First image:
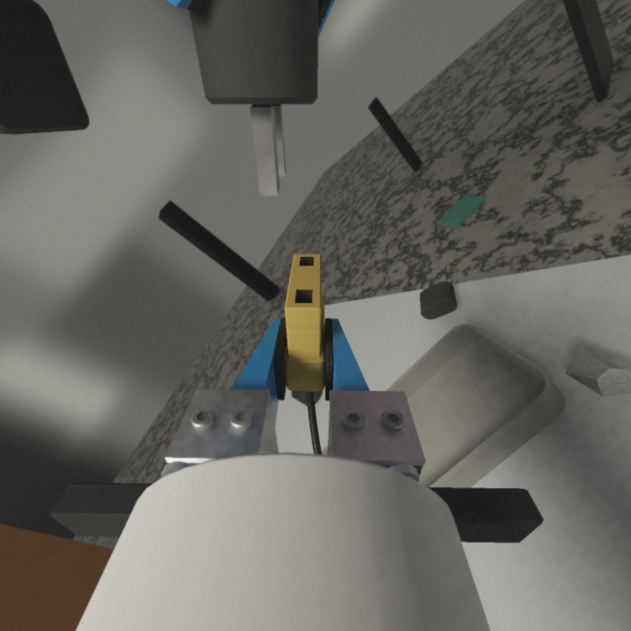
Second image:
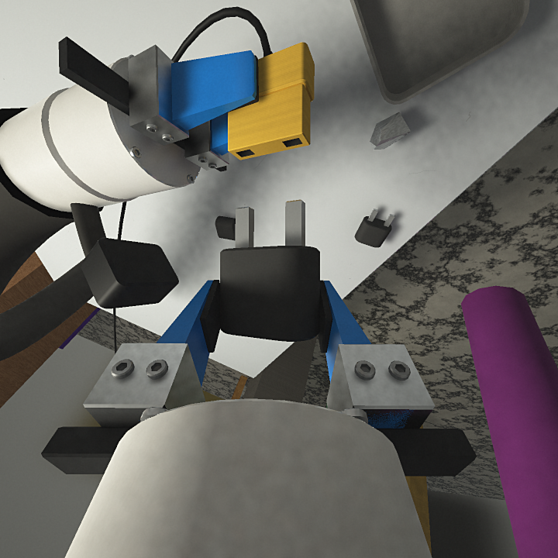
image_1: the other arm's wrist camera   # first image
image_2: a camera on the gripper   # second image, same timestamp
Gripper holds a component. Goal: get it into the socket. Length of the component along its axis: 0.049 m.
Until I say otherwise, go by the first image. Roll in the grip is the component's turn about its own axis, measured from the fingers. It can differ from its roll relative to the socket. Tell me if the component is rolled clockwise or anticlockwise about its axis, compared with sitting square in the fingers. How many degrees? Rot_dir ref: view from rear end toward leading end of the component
Anticlockwise, 25.4°
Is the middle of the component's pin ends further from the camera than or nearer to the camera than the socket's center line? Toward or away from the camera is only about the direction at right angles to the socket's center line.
Further
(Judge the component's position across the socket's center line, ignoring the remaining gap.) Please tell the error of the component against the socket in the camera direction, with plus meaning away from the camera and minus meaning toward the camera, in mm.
+5.2 mm
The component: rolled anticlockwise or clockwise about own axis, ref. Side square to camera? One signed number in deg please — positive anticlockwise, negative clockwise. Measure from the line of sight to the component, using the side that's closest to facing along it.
-6.9
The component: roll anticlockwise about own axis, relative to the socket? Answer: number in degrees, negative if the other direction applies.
1.3
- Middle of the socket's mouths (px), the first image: (305, 276)
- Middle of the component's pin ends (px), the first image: (275, 183)
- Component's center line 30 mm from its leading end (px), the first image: (262, 27)
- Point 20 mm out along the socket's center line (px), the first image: (303, 211)
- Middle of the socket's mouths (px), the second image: (268, 148)
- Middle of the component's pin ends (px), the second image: (268, 205)
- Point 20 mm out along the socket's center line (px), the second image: (267, 196)
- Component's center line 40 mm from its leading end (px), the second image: (268, 308)
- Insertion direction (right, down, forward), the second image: [0.00, -1.00, -0.01]
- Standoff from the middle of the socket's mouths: 26.2 mm
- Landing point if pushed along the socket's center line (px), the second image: (269, 136)
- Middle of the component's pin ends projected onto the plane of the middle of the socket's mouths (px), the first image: (282, 270)
